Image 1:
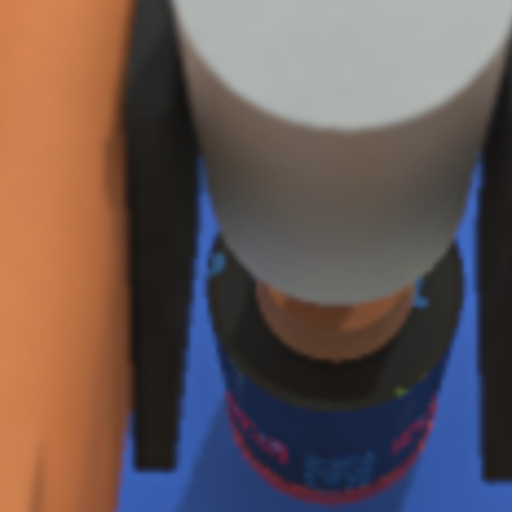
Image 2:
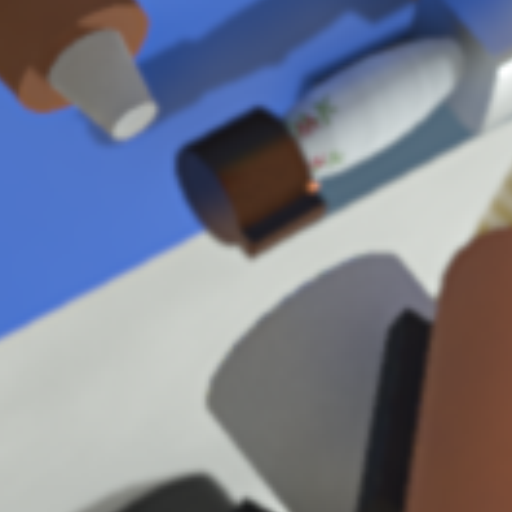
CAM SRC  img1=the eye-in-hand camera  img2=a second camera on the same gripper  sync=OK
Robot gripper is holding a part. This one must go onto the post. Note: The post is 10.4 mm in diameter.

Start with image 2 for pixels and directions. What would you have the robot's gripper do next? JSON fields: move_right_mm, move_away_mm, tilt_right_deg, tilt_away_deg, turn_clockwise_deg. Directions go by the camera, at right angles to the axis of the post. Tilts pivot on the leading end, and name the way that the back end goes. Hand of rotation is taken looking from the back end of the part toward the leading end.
{"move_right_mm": 0.0, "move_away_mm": 0.0, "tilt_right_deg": 0, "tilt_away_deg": 0, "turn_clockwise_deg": 0}
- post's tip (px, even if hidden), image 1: [336, 240]
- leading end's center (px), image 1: [339, 177]
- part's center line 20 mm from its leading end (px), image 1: [342, 83]
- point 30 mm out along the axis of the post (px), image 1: [341, 120]
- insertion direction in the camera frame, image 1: [-0.02, 0.29, 0.96]
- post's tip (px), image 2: [134, 121]
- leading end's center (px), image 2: [303, 331]
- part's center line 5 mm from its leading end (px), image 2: [353, 394]
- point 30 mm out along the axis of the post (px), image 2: [434, 494]
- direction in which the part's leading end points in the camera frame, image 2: [-0.64, -0.72, 0.27]
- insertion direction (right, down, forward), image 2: [-0.64, -0.72, 0.27]
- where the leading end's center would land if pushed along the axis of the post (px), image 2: [134, 121]
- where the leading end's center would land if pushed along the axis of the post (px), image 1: [336, 240]

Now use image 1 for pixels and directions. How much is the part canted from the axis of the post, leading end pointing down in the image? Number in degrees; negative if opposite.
0.0
